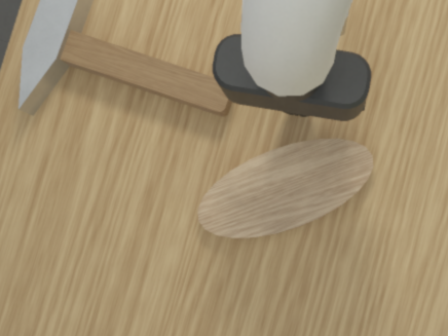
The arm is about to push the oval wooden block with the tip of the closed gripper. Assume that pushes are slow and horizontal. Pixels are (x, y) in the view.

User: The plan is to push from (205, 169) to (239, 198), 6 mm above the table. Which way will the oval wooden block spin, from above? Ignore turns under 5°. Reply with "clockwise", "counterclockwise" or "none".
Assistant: counterclockwise
